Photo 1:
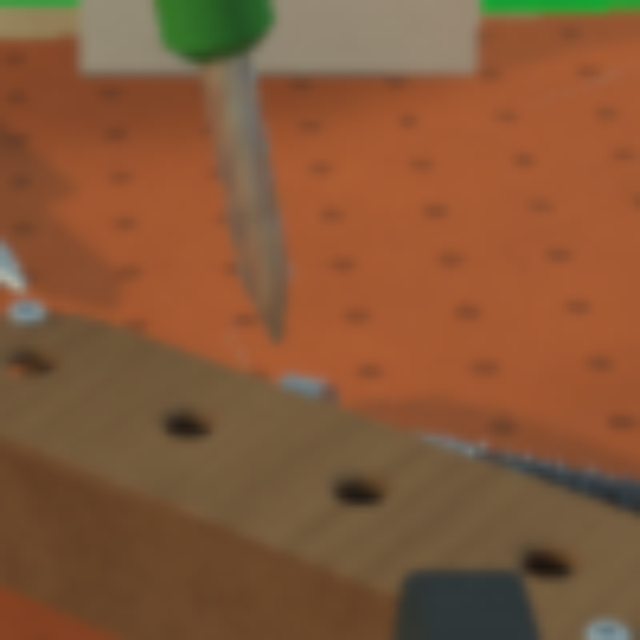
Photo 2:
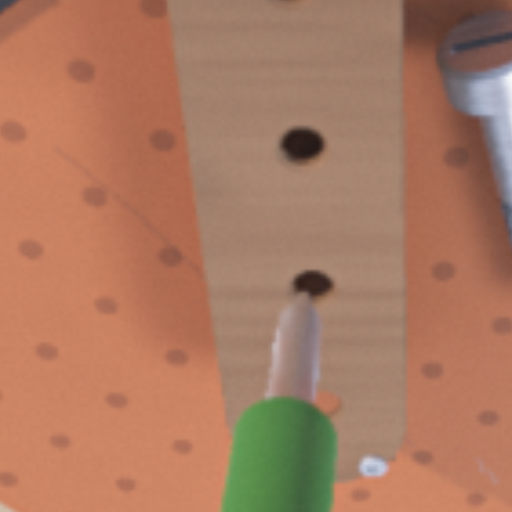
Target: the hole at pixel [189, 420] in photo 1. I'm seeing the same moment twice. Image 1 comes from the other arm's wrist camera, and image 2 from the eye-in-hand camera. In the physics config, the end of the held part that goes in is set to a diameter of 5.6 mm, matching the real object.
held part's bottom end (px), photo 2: [304, 294]
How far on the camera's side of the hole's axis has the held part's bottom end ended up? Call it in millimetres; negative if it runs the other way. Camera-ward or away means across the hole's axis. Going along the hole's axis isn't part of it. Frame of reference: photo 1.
7
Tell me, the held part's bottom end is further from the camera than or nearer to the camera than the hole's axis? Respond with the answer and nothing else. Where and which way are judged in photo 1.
nearer
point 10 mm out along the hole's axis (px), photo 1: [189, 344]
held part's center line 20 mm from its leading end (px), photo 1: [245, 173]
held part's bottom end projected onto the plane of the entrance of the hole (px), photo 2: [307, 225]
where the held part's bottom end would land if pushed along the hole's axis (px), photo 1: [275, 454]
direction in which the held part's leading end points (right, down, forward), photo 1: [0.24, 0.86, 0.44]
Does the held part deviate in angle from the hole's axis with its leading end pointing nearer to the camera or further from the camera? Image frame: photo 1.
nearer
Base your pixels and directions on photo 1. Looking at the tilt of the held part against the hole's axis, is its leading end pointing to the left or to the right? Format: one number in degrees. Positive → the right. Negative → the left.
11
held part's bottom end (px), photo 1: [278, 345]
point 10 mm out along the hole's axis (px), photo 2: [300, 198]
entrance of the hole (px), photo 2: [302, 150]
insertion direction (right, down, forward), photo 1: [0.06, 0.81, 0.58]
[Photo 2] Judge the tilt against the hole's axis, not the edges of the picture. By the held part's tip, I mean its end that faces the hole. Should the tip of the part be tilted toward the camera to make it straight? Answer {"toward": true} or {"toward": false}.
{"toward": true}
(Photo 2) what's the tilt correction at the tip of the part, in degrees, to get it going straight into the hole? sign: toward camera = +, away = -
+13°
